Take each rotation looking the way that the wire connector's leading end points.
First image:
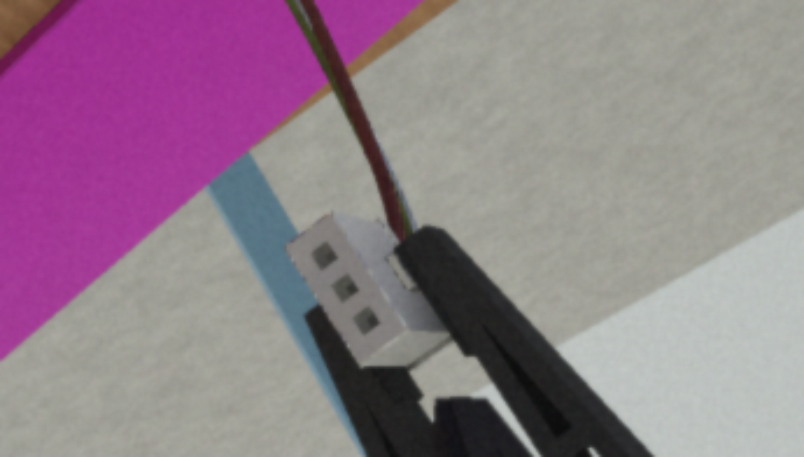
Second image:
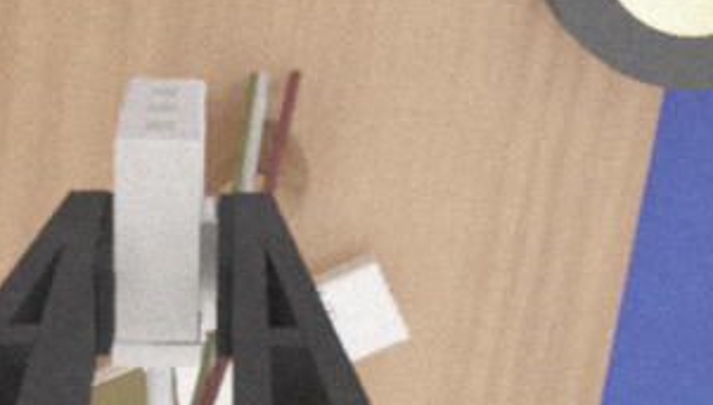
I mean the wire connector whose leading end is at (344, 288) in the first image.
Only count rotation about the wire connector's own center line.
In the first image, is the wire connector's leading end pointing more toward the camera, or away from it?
toward
